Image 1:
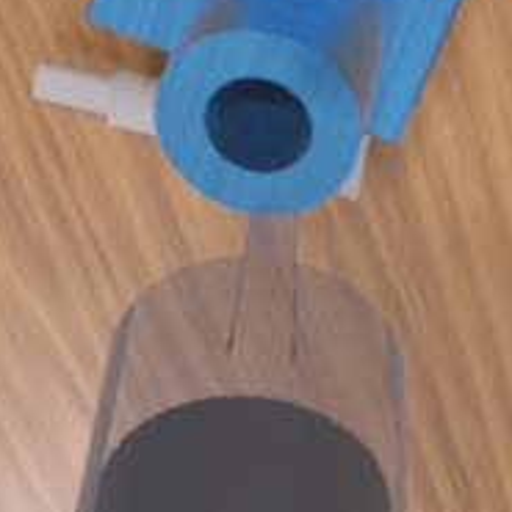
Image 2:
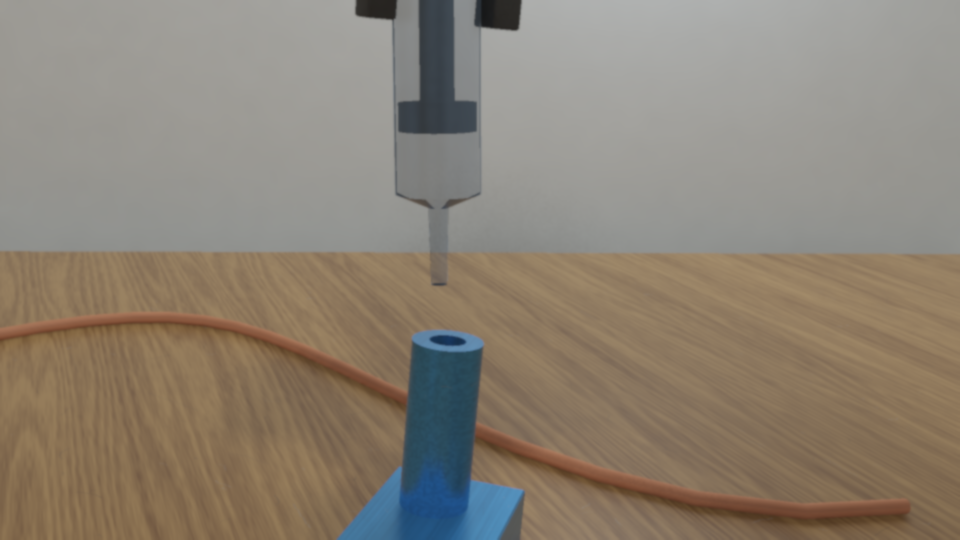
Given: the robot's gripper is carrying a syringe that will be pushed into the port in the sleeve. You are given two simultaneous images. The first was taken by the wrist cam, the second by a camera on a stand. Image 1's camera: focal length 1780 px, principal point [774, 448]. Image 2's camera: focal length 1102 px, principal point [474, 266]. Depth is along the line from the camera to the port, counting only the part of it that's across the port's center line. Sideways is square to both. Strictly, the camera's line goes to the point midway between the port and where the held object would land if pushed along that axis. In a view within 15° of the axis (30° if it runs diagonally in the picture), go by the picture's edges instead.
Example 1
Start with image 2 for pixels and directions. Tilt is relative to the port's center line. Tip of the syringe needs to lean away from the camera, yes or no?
Yes

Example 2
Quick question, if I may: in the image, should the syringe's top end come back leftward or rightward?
It should come back 5.3° rightward.

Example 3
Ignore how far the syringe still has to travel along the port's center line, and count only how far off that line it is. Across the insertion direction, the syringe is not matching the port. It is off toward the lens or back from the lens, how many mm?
Back from the lens, 1 mm.

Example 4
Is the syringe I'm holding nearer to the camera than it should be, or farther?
It's farther than it should be.

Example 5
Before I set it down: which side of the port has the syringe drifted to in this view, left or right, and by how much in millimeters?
Left, 3 millimeters
